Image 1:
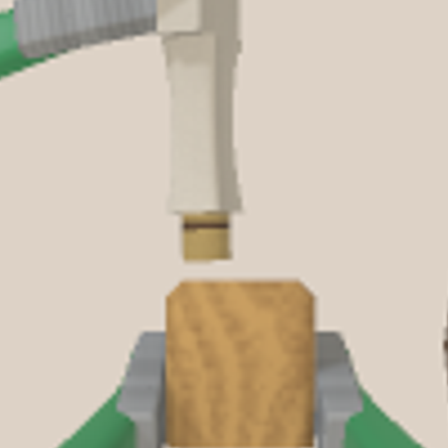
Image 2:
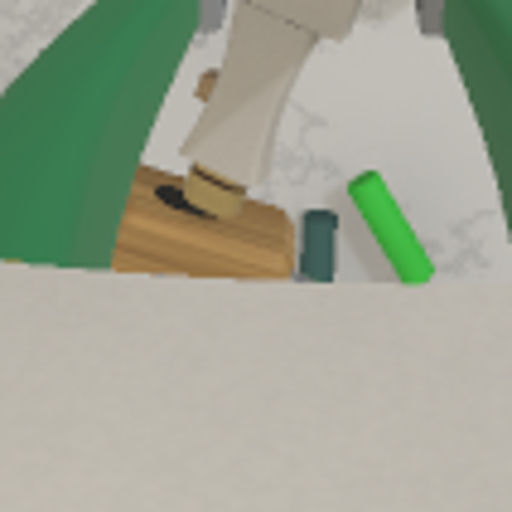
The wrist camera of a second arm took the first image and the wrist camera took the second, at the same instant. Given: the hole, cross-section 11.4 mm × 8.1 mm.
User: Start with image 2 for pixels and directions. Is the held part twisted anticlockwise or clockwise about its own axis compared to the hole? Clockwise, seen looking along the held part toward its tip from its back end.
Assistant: Clockwise
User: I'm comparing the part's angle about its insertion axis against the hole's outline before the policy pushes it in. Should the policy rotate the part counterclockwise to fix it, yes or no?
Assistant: Yes.
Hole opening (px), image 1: (237, 279)
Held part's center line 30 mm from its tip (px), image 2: (272, 38)
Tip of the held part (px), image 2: (209, 202)
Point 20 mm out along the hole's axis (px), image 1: (236, 156)
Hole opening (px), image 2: (188, 201)
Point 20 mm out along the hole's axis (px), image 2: (223, 95)
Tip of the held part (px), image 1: (207, 260)
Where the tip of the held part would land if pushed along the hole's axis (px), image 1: (207, 280)
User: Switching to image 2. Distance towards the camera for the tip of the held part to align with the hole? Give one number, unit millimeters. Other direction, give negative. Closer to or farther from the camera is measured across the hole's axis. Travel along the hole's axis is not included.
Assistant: -4.5
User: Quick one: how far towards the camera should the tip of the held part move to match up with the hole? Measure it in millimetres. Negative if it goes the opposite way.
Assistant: -4.5
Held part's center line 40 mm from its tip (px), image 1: (200, 12)
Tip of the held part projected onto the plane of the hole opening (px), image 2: (204, 218)
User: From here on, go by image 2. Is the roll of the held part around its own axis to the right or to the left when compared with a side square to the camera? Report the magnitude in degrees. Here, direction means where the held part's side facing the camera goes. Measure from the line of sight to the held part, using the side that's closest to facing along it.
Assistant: Can't tell exactly from this view: somewhere between 44° left and 7° left. A closer look or another angle would help.
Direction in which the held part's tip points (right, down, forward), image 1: [0.03, 0.99, 0.11]
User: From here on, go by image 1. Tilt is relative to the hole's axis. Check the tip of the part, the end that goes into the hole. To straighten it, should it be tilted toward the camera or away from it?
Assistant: Toward the camera
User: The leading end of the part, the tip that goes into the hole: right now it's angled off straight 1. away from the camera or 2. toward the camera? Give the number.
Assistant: 1
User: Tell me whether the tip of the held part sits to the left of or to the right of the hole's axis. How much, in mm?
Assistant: Left, 4.7 mm
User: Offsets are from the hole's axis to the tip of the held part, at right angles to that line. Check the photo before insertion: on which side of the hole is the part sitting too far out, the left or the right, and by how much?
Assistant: The left, 4.7 mm
